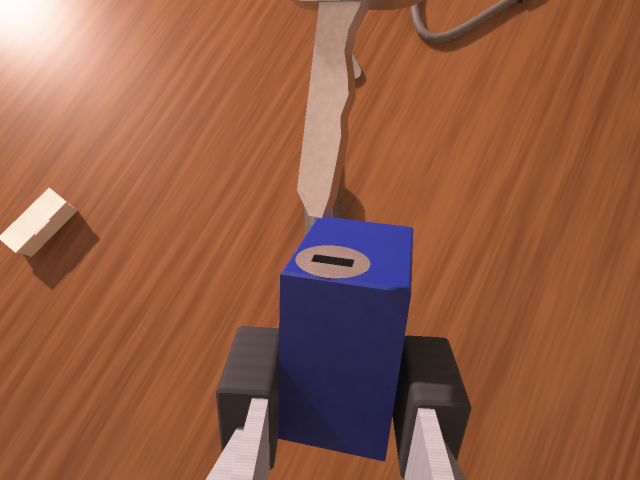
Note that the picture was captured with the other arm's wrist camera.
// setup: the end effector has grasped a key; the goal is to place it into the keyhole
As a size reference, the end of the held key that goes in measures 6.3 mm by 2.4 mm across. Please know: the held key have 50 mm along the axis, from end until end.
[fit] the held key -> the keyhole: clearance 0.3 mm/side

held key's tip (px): [319, 216]
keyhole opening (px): [332, 260]
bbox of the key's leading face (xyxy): [308, 214, 329, 218]
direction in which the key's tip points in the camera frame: [-0.13, 0.97, 0.21]
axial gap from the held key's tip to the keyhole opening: 11.3 mm
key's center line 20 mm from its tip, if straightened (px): [328, 51]
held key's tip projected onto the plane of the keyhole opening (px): [315, 290]
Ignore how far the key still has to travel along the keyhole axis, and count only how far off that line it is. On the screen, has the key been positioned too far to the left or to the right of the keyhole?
It has been positioned too far to the left.
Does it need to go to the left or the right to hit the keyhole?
right
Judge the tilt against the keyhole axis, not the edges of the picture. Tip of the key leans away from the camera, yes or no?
No
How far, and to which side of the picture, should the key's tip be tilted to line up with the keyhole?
4° to the right
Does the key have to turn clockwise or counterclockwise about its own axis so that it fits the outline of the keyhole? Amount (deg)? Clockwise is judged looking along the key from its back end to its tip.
counterclockwise, 15°
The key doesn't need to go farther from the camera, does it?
Yes, it does.
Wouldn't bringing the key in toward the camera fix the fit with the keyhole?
No
